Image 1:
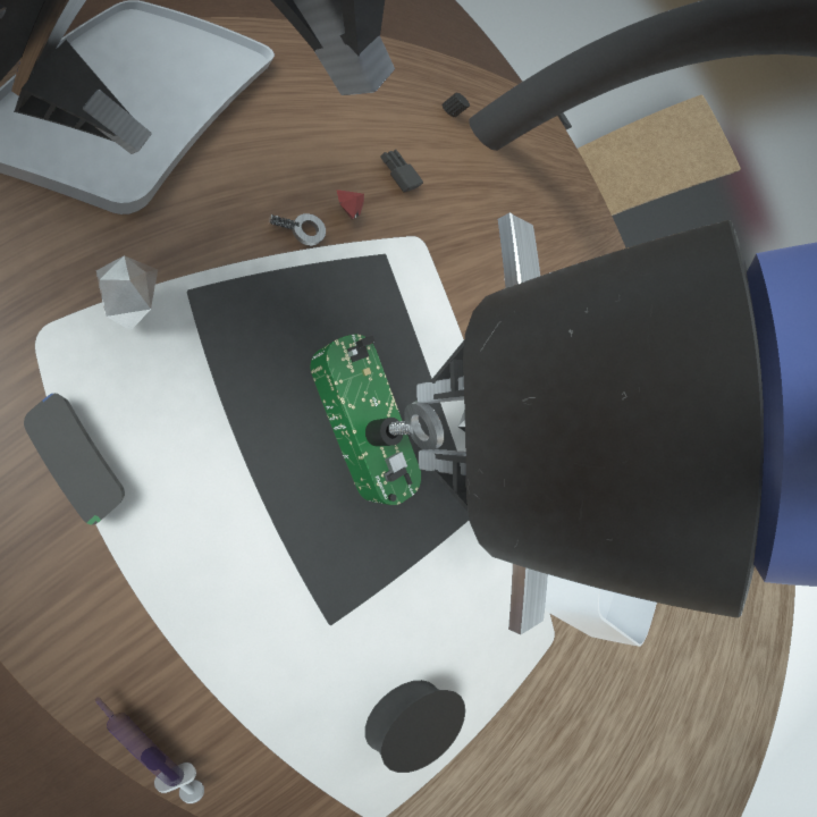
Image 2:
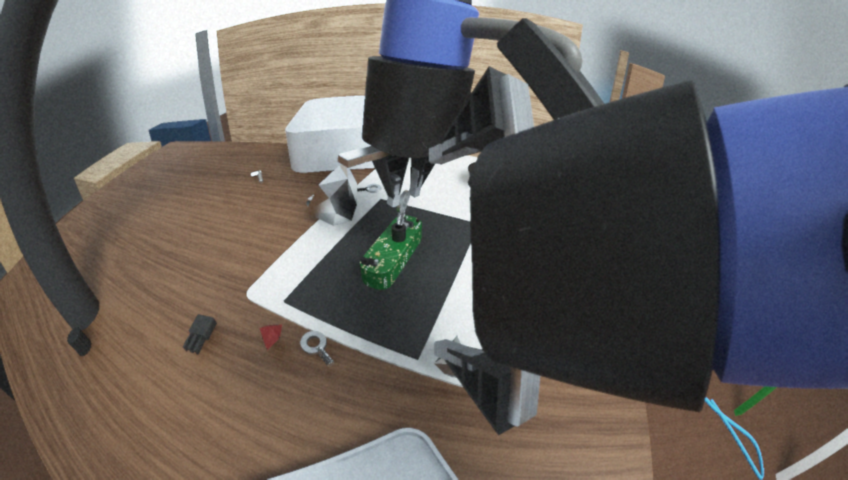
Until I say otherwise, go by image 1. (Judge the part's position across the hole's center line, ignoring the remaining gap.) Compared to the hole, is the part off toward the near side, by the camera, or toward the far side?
Toward the near side, 2 mm.

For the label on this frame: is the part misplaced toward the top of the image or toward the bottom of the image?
Top

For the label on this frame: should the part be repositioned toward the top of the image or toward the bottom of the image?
Bottom

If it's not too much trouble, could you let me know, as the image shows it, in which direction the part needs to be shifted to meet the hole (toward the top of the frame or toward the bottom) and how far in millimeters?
Toward the bottom of the frame, 1 mm

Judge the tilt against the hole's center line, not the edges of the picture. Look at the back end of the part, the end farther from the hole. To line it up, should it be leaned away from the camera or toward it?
Away

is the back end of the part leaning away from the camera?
no

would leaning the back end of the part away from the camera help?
yes
